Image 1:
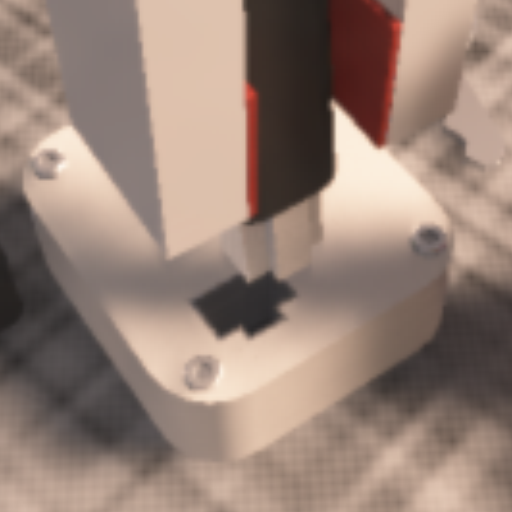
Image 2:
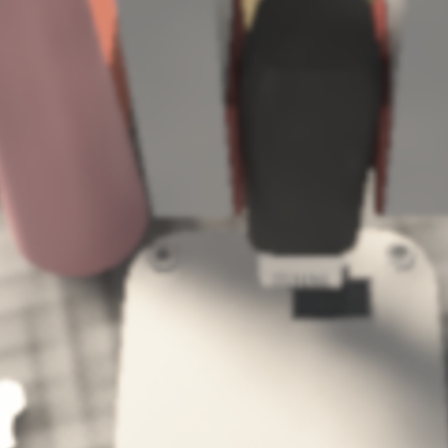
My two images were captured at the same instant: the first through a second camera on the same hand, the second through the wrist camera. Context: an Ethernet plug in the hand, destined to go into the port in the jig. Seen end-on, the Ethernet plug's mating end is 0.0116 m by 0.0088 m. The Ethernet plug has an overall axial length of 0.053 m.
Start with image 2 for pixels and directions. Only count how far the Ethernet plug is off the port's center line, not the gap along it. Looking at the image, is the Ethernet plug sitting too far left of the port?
Yes
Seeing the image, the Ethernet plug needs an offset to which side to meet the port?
The right
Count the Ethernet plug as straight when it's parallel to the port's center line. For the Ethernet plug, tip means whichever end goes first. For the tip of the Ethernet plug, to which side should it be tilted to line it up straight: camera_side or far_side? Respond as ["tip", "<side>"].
["tip", "camera_side"]
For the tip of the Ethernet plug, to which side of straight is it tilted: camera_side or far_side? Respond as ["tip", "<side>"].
["tip", "far_side"]
